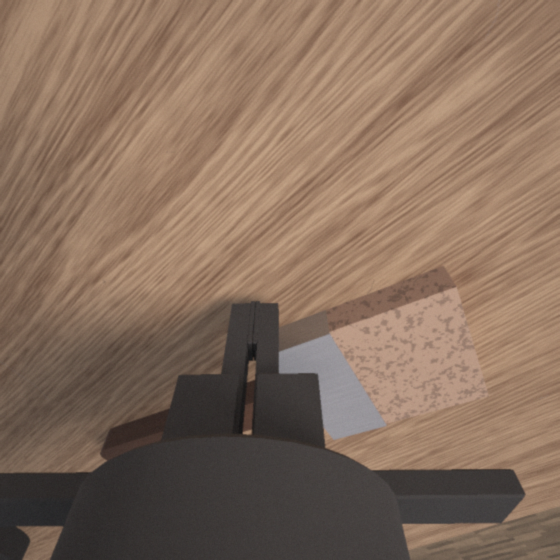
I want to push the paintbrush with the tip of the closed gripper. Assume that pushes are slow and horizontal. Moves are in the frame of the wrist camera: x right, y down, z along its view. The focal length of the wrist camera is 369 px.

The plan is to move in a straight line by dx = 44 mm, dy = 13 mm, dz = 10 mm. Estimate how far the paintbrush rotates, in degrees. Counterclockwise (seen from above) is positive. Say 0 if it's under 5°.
-14

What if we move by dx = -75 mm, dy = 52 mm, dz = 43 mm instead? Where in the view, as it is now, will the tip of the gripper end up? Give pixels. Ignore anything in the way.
(106, 411)

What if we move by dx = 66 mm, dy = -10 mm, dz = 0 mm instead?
(438, 282)

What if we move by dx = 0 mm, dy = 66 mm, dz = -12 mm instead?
(253, 509)
